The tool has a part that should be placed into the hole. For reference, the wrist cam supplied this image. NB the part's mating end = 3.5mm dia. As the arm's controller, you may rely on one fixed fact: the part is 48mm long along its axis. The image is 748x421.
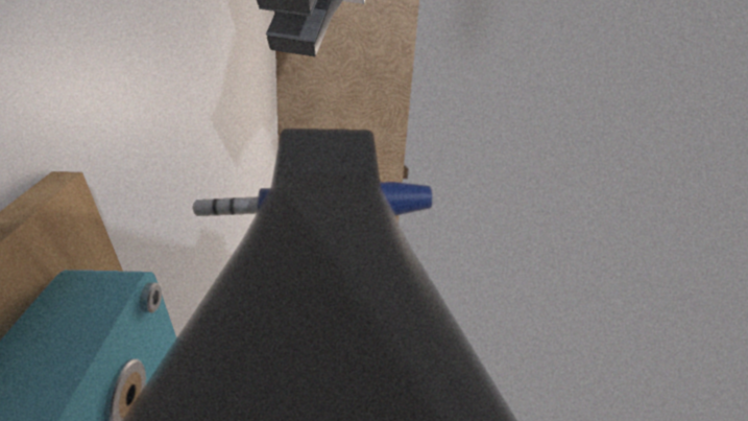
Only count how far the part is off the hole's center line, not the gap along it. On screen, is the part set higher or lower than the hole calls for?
higher
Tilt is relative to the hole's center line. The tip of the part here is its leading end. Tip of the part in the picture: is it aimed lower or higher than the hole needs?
lower
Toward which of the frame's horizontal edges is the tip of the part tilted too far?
Toward the bottom edge
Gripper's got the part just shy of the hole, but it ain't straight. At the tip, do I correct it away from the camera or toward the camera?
Toward
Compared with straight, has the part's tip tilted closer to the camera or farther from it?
Farther from the camera.
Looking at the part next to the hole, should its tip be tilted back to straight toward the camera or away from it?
Its tip should be tilted back toward the camera.
